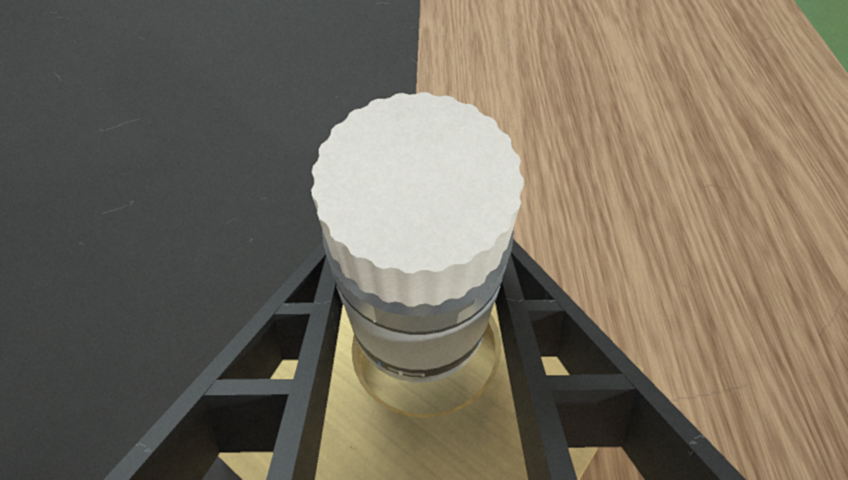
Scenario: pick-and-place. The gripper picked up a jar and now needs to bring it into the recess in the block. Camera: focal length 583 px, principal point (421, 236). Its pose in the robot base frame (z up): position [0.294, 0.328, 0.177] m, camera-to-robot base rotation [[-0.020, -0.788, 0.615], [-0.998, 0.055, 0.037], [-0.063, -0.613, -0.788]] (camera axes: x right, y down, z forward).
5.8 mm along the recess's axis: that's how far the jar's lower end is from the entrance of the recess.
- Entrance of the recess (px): (425, 344)
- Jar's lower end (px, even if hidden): (419, 318)
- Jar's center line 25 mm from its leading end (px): (418, 275)
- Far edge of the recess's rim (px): (418, 286)
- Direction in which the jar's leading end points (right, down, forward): [0.00, 0.44, 0.90]
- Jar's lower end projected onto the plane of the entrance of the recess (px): (420, 331)
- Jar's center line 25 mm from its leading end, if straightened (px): (410, 251)
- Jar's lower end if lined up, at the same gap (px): (424, 331)

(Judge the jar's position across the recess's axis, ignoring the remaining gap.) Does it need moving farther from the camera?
No.

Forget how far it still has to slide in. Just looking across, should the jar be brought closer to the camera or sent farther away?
closer

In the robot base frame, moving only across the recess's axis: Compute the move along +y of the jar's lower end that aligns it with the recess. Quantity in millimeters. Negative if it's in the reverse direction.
-1.1

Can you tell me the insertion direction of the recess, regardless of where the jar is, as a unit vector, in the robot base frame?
[0.00, 0.00, -1.00]

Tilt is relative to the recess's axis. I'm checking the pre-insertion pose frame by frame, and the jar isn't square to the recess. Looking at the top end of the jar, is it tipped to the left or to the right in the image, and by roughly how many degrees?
To the right, about 2°

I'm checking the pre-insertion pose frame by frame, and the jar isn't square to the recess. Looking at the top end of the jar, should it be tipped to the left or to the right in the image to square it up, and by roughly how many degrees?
To the left, about 2°

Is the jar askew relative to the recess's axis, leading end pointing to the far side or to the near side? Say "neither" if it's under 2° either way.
Far side

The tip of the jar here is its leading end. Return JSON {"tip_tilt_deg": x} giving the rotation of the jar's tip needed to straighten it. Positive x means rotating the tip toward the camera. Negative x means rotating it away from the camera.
{"tip_tilt_deg": 12}

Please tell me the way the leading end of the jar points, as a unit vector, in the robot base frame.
[0.20, 0.06, -0.98]
